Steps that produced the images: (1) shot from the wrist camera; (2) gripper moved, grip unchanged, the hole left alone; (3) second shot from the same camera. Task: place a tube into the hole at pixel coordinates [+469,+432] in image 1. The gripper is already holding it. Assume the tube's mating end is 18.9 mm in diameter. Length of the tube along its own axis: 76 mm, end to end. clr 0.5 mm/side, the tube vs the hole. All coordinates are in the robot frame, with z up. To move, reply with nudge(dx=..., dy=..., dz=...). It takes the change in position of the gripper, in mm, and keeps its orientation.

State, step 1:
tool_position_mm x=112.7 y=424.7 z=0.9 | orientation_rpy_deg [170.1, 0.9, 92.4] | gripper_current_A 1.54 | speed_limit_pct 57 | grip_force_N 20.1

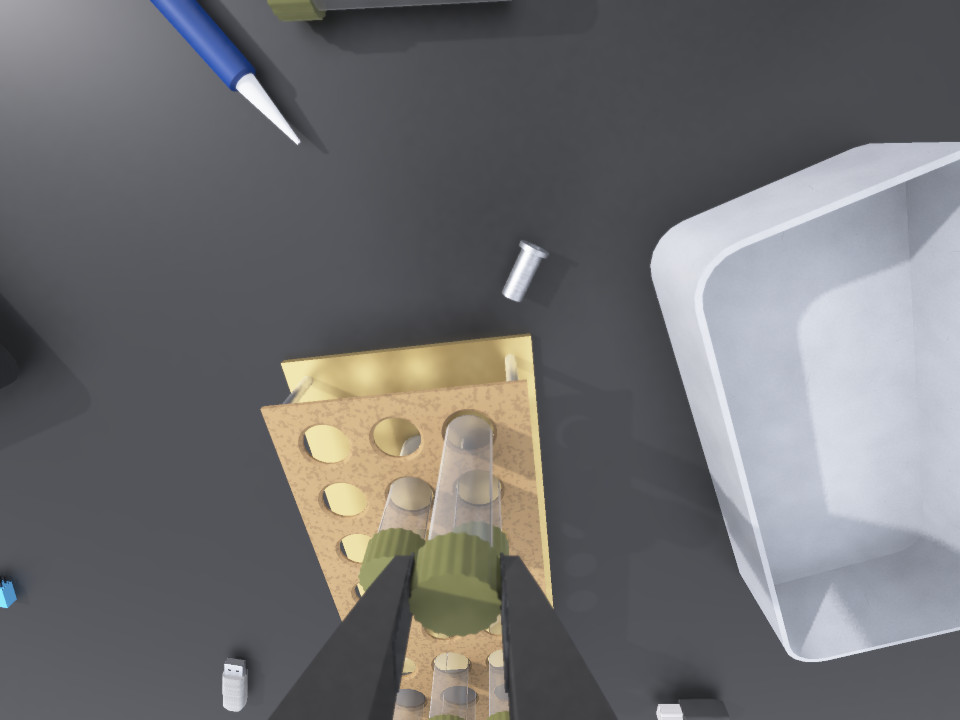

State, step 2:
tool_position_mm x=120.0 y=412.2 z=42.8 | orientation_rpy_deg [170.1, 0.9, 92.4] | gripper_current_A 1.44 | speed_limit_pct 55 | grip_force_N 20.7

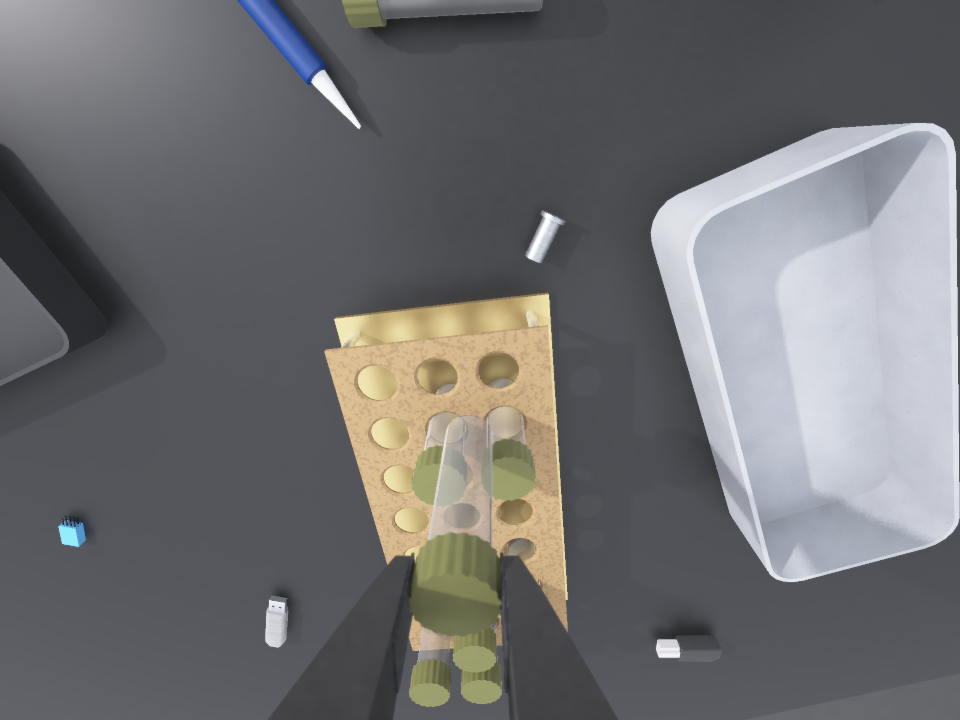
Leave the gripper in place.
nudge(dx=0.0, dy=0.0, dz=0.0)

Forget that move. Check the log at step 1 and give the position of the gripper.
x=112.7 y=424.7 z=0.9
